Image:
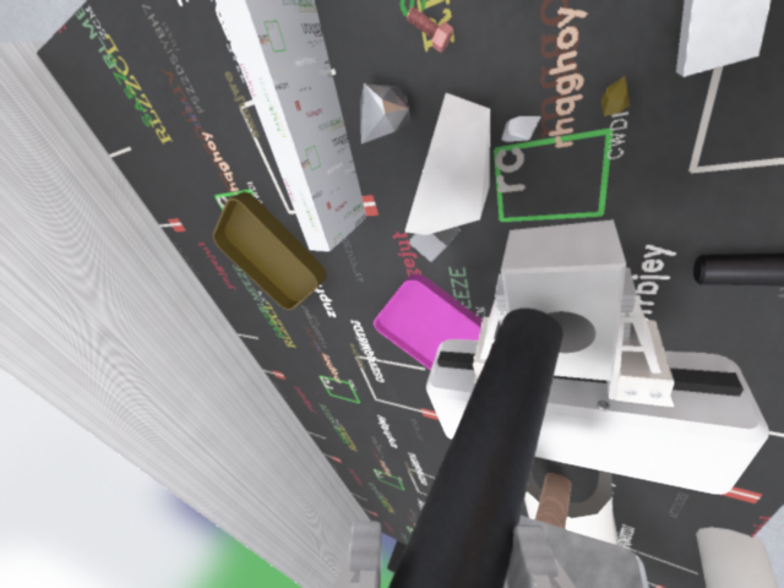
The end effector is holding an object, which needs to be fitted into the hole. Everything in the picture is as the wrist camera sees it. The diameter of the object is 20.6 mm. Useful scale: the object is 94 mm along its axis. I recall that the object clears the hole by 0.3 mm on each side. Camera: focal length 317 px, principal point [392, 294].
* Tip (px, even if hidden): [532, 326]
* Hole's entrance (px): [562, 333]
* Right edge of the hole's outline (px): [595, 335]
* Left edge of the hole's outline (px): [531, 330]
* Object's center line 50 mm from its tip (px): [490, 451]
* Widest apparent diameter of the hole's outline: 64 px
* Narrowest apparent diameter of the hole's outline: 41 px
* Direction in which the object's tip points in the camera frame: [0.50, -0.60, 0.62]
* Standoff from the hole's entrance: 4.2 mm
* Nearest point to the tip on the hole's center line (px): [562, 341]
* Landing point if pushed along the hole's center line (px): [533, 319]
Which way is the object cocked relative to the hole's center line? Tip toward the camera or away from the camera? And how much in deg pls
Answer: Toward, 1.1°
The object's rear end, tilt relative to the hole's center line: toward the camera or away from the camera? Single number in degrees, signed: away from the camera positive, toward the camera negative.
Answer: 1.1
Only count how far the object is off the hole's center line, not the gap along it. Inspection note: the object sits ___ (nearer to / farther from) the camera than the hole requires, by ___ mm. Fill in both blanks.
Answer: Nearer to, 6.2 mm
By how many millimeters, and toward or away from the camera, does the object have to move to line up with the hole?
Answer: 6.2 mm away from the camera.
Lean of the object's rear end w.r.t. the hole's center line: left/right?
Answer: Left
